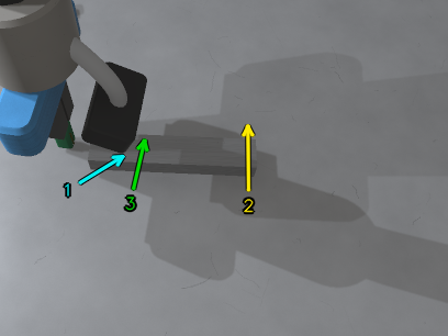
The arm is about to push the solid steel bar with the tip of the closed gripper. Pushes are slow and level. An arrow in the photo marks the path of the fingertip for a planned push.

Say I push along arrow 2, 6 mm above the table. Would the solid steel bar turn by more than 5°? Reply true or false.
true
